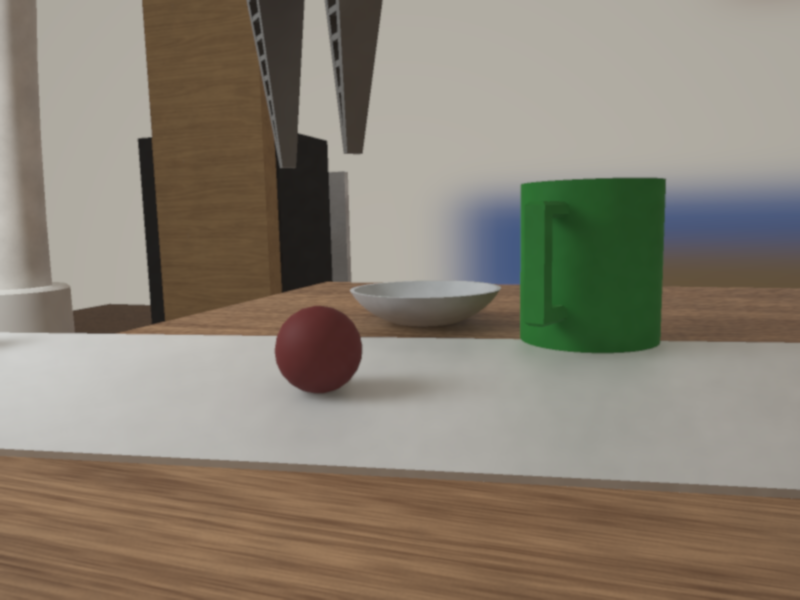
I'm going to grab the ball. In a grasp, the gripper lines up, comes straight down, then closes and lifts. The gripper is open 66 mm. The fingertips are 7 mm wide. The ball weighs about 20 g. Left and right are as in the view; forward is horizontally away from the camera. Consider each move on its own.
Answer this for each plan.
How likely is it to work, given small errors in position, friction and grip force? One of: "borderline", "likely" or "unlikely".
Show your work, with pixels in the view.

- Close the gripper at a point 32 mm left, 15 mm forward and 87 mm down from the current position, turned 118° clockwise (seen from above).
Open fingertips: [193, 352] and [331, 347]
Their height above the table: 17 mm
Way in: a finger hits the ball at [330, 315].
Answer: unlikely

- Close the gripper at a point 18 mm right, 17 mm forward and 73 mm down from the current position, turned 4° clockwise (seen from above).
Open fingertips: [339, 309] and [396, 328]
Their height above the table: 31 mm
Way in: clear.
Between the pads: nothing. They close 6 mm to the side of it.
Answer: unlikely
